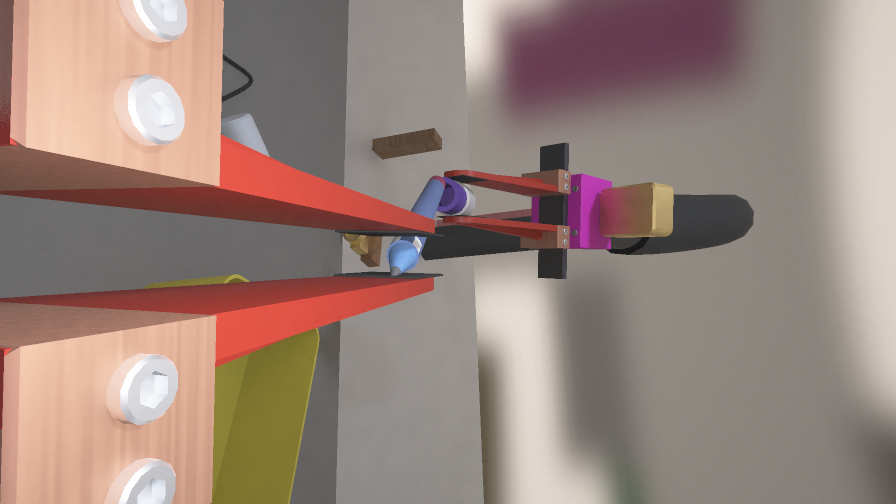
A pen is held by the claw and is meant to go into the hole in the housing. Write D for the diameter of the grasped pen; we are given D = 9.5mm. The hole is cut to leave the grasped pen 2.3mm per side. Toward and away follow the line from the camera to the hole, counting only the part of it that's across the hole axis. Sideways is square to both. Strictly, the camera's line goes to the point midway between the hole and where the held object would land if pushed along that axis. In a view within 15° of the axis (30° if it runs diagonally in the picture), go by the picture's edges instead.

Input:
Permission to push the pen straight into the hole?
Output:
Not yet. Tilt the pen's tail end 11° toward the top of the picture and 18° away from the viewer, pivoting on its leading end. Move the pen 3.7 mm toward the bottom of the picture and 1.8 mm away from the viewer. Then guide it straight in.
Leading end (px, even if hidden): (436, 183)
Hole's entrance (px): (442, 194)
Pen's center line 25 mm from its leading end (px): (433, 192)
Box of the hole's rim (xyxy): [431, 182, 453, 205]
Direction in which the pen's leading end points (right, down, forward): [0.05, -0.30, 0.95]
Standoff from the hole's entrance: 24.5 mm
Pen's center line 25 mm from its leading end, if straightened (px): (423, 176)
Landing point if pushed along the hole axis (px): (447, 190)
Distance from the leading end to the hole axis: 4.1 mm
